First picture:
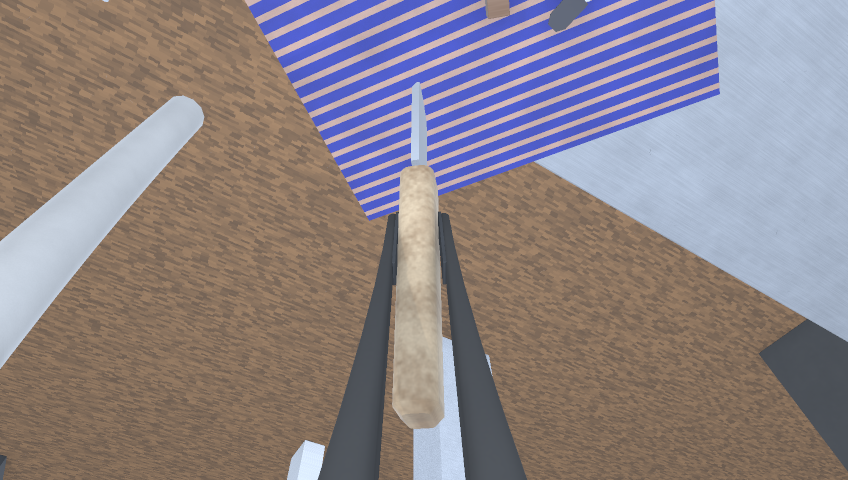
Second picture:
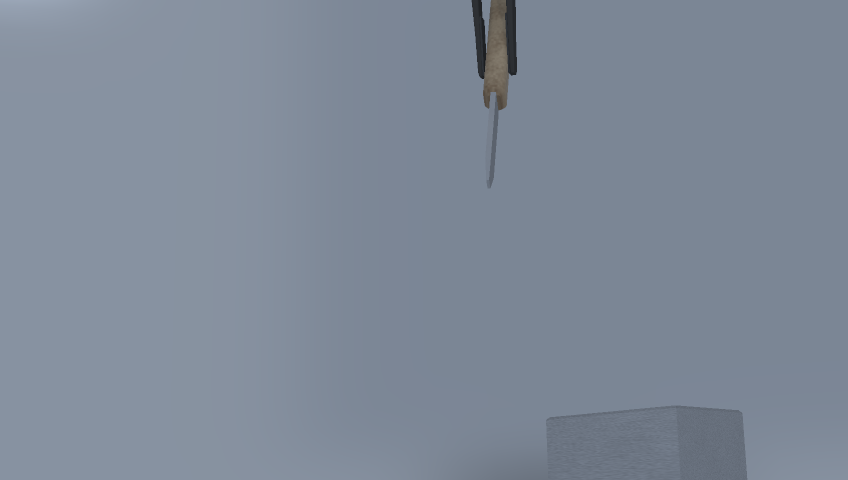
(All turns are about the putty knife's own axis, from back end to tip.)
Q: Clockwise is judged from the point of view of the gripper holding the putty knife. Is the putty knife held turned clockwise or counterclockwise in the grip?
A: counterclockwise
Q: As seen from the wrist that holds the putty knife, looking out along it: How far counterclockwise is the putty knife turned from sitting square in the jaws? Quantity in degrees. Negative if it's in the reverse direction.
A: 9
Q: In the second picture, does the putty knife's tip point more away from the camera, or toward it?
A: toward
